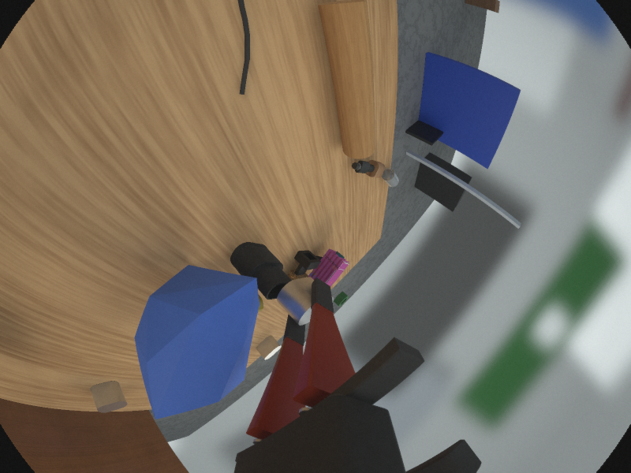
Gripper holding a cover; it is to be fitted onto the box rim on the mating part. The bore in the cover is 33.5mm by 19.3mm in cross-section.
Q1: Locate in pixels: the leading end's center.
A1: (295, 289)
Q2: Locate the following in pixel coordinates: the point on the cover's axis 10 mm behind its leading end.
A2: (303, 298)
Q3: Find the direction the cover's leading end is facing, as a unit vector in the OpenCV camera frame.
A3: [-0.68, -0.55, 0.49]
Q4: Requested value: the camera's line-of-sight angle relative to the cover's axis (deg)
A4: 66
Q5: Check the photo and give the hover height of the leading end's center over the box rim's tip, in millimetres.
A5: 7.0
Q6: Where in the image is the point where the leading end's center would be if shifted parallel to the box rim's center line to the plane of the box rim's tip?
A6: (289, 283)
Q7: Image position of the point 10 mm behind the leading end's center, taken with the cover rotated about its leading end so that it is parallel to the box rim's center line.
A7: (304, 298)
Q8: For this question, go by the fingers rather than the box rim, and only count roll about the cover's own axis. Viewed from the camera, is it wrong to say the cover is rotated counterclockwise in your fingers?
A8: No
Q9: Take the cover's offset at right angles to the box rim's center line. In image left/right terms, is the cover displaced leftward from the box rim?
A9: No
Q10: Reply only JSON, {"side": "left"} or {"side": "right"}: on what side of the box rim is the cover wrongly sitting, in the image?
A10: {"side": "right"}
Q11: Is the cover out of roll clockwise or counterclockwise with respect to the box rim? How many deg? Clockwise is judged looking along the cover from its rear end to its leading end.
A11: 7° counterclockwise
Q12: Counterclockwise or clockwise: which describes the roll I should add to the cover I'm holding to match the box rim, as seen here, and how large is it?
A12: Clockwise, 7°.
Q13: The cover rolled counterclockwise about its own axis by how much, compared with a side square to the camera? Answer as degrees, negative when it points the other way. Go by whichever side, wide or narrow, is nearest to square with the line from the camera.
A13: +33
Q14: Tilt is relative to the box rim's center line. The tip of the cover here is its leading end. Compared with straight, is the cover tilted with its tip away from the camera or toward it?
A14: It's tilted with its tip away from the camera.
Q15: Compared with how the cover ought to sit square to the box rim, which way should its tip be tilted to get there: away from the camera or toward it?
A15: Toward it
